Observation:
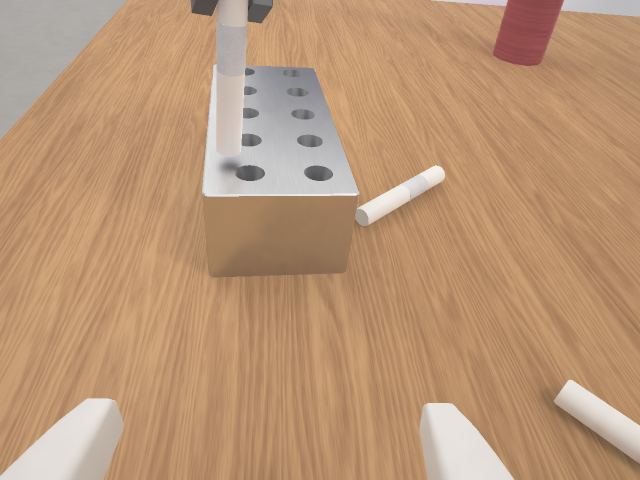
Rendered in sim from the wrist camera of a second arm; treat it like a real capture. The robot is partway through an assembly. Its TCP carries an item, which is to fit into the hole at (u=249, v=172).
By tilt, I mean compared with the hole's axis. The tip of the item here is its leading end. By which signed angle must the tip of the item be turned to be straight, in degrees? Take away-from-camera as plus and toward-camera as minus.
-3°
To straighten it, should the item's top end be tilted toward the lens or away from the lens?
Away from the lens, 3 degrees.
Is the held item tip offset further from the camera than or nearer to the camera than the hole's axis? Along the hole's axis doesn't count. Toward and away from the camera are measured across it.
further
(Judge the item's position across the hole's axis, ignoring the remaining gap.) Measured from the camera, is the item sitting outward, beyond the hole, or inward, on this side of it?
Outward
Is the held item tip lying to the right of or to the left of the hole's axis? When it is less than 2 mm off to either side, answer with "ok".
left
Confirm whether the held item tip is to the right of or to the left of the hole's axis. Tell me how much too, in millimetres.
10 mm left
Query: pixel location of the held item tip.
(228, 151)
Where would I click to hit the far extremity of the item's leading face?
(228, 145)
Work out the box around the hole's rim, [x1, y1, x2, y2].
[234, 165, 264, 181]
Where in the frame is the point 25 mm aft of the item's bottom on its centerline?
(229, 104)
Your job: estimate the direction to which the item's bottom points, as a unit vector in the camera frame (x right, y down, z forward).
[-0.15, 0.74, 0.66]
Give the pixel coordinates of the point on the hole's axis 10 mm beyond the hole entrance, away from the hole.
(249, 154)
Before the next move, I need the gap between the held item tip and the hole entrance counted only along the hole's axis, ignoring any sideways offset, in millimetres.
4
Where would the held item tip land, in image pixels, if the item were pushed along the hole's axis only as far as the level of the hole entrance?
(228, 158)
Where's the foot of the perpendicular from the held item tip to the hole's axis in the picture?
(249, 165)
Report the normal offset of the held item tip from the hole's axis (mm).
17
